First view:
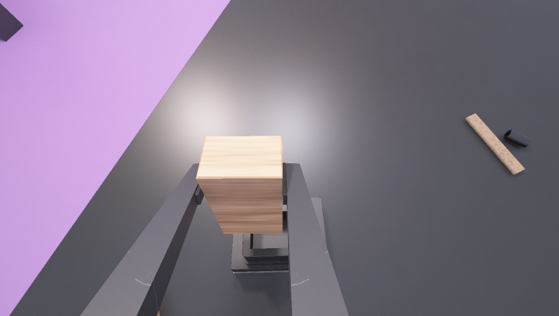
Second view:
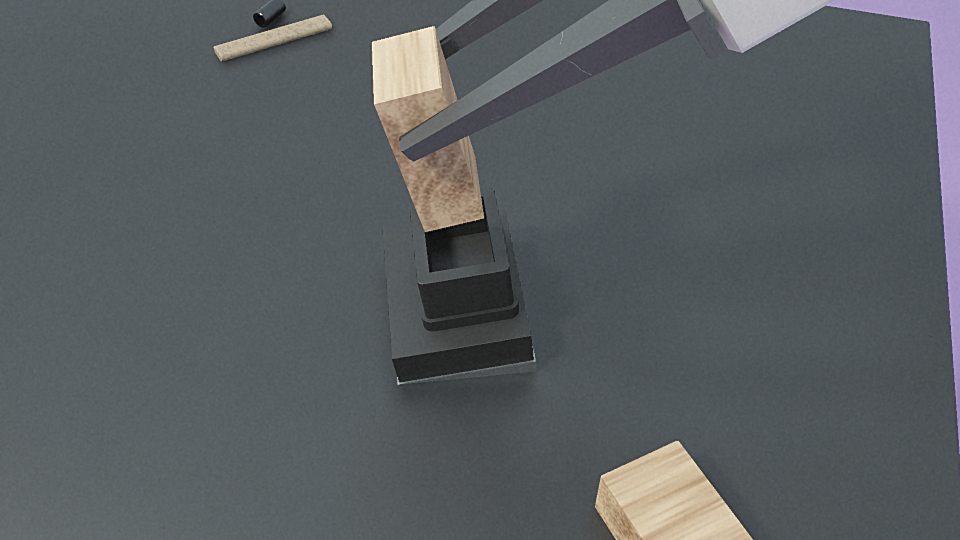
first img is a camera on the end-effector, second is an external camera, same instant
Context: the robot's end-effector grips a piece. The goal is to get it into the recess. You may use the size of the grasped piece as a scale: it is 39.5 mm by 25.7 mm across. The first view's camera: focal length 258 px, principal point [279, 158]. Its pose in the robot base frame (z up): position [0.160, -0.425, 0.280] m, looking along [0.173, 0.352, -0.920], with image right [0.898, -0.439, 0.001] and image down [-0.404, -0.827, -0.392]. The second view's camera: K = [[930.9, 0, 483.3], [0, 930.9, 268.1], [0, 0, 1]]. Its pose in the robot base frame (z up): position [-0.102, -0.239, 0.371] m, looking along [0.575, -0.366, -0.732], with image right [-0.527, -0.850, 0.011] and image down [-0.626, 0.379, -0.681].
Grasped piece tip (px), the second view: [451, 194]
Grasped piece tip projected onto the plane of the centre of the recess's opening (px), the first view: [258, 230]
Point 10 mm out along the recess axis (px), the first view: [276, 225]
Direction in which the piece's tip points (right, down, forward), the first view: [0.01, 0.60, 0.80]

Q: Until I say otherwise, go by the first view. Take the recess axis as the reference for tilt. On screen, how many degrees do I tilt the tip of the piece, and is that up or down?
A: 7°, up

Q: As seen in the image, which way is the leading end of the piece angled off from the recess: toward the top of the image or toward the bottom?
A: bottom
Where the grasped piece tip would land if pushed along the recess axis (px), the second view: [462, 256]
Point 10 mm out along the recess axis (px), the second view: [454, 218]
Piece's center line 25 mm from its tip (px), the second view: [436, 152]
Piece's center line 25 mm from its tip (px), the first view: [250, 199]
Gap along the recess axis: 40 mm
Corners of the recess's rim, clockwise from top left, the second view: [421, 206], [483, 196], [495, 261], [429, 272]
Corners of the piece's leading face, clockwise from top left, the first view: [229, 200], [281, 200], [281, 232], [225, 233]

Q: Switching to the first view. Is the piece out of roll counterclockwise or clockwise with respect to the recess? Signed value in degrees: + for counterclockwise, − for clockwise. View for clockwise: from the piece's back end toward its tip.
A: -1

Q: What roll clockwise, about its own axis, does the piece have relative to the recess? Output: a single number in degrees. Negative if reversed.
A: 1

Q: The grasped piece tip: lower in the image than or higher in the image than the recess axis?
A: Lower

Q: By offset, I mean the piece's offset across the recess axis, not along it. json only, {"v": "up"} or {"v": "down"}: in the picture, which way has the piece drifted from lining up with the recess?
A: {"v": "down"}
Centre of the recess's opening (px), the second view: [457, 233]
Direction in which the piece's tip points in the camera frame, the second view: [0.22, 0.64, 0.74]
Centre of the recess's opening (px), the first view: [277, 229]
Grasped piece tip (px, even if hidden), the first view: [254, 216]

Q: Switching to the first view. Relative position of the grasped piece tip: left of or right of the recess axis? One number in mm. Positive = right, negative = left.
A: -16

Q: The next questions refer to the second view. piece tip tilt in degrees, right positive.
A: 7

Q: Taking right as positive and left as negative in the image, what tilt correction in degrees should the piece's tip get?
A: -7°

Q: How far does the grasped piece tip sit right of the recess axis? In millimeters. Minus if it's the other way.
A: 1

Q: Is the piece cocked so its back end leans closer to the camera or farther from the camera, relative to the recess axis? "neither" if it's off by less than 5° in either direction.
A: neither
